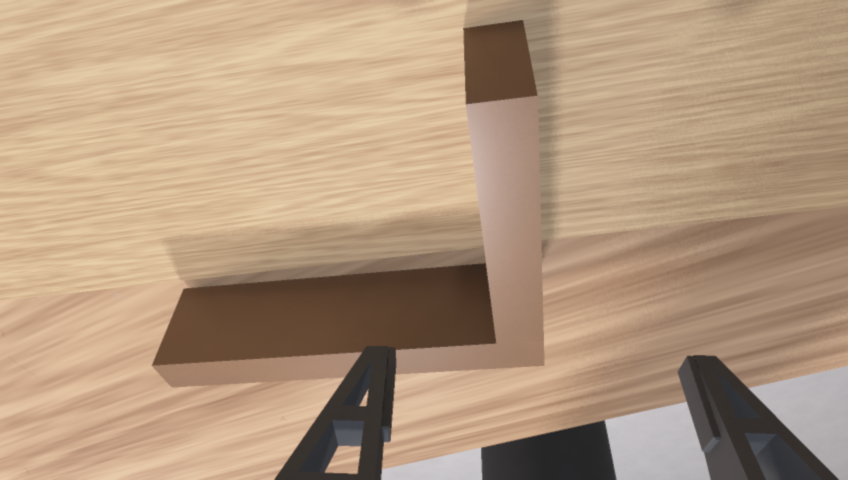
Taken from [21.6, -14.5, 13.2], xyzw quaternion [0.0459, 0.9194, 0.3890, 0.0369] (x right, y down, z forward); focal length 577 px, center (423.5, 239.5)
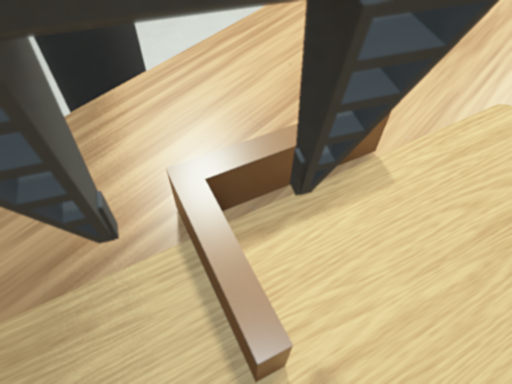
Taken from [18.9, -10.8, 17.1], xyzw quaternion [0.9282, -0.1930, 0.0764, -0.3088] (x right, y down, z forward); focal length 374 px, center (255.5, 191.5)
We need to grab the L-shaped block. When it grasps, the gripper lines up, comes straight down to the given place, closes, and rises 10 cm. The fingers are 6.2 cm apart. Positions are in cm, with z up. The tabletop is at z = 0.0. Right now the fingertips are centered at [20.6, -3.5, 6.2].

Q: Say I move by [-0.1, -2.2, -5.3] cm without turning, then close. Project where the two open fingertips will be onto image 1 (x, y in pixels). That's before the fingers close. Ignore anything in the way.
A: [399, 130] and [643, 135]

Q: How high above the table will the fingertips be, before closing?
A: 1.0 cm

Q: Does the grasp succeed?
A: Yes

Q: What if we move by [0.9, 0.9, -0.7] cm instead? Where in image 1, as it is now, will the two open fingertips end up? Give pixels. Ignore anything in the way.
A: [368, 352] and [628, 360]

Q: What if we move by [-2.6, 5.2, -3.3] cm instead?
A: [507, 351] and [703, 357]

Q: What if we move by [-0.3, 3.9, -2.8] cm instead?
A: [431, 345] and [639, 351]

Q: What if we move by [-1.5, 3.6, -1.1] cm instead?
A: [472, 391] and [700, 398]

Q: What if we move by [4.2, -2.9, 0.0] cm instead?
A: [156, 279] and [481, 288]

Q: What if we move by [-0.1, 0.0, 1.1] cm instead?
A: [399, 398] and [702, 407]

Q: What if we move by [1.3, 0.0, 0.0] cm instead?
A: [339, 356] and [620, 364]

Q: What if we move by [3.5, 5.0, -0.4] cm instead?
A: [303, 441] and [515, 447]
